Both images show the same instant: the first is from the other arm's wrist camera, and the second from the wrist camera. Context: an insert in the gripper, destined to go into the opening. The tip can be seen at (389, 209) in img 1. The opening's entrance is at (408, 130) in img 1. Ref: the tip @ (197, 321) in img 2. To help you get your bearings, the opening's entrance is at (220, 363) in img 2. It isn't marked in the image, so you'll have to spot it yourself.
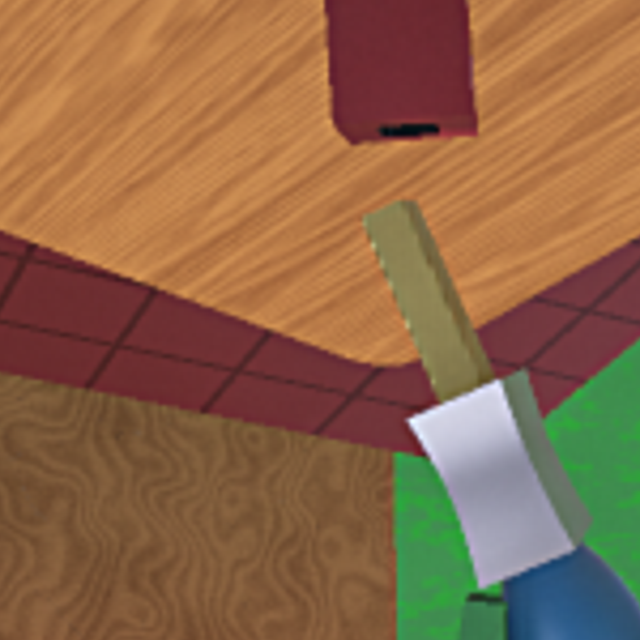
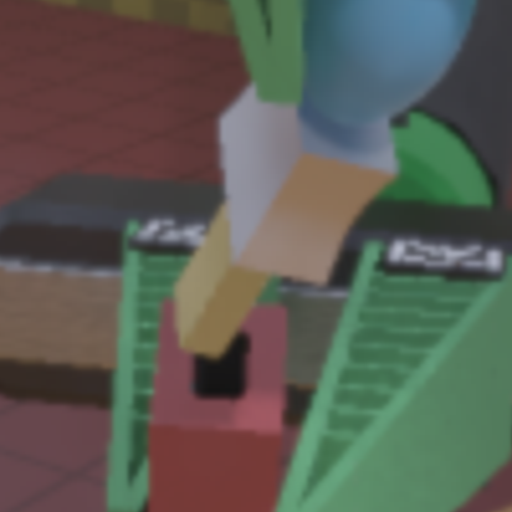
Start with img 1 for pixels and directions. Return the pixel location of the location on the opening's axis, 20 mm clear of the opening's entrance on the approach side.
(427, 388)

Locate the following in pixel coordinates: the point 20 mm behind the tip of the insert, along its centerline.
(495, 451)

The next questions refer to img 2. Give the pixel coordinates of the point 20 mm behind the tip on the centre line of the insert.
(295, 160)

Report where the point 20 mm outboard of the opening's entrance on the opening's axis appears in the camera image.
(229, 196)

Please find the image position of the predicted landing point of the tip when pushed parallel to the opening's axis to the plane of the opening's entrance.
(195, 369)

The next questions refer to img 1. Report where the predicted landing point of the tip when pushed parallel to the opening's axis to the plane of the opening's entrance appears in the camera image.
(383, 133)

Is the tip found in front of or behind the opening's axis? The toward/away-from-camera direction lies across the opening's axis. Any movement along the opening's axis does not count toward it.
Behind

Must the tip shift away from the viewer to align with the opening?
No

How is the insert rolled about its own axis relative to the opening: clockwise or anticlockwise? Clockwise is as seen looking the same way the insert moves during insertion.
Anticlockwise

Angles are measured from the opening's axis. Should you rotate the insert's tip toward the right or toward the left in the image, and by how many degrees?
Toward the right, 20°

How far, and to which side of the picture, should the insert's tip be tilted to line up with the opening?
20° to the right

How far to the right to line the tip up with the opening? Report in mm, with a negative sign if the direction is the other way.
2.0

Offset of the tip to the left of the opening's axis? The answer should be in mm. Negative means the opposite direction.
2.0

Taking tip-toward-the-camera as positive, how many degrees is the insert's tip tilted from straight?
-2 degrees
